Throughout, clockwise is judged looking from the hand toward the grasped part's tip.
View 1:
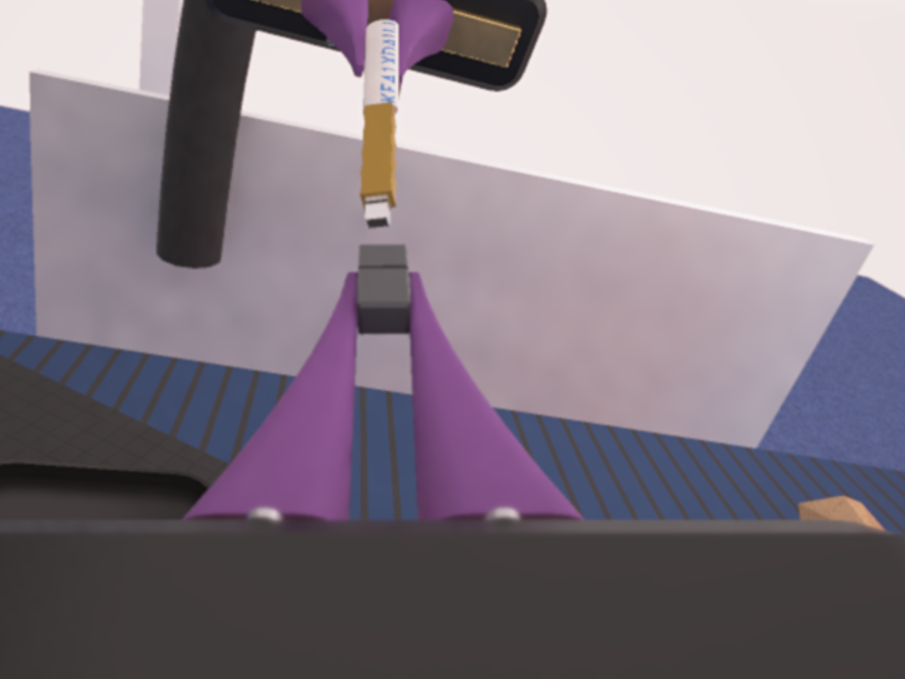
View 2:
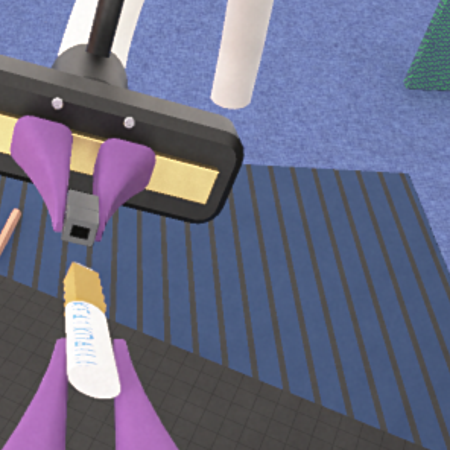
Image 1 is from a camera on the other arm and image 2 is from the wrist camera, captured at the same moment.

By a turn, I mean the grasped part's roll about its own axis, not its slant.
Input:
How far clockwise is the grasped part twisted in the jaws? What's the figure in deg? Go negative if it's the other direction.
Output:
25

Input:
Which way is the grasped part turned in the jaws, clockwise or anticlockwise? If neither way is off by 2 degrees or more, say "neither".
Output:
Clockwise

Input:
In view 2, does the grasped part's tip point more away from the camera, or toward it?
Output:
Away
